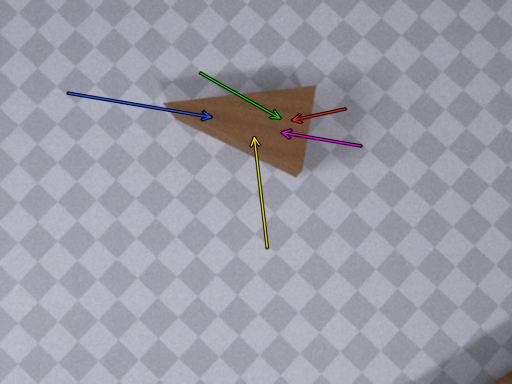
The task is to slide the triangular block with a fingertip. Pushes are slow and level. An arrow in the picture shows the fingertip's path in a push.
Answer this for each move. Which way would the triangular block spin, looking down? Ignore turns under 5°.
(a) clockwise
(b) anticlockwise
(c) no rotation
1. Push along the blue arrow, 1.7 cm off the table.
c
